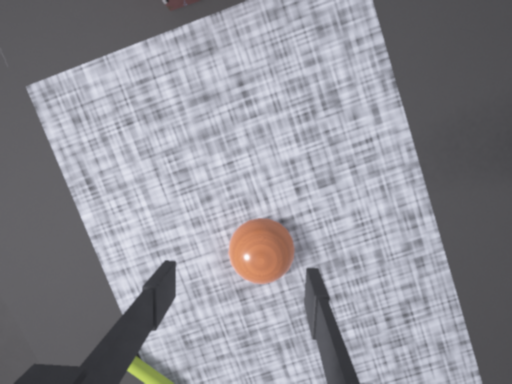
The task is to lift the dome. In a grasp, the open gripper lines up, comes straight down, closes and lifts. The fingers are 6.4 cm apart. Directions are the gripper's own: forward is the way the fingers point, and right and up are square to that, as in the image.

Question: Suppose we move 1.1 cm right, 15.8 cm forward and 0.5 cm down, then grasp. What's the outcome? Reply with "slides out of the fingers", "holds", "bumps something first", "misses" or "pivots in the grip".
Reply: slides out of the fingers

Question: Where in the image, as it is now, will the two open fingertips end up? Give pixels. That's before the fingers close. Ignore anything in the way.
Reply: (230, 219) and (297, 223)

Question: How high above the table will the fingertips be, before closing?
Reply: 1.3 cm

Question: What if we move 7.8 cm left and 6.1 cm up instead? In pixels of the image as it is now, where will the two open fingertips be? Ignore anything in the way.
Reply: (15, 149) and (147, 155)

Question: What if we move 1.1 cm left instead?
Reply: (153, 278) and (281, 284)

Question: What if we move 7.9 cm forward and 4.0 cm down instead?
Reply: (203, 288) and (290, 293)
